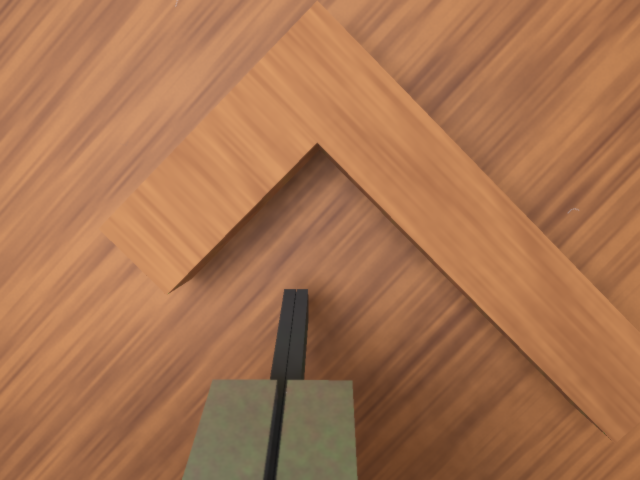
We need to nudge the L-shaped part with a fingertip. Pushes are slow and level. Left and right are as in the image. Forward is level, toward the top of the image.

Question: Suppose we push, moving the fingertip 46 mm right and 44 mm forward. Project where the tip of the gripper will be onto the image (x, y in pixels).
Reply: (460, 151)

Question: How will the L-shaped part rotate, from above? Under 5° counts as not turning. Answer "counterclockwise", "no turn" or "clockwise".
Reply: no turn
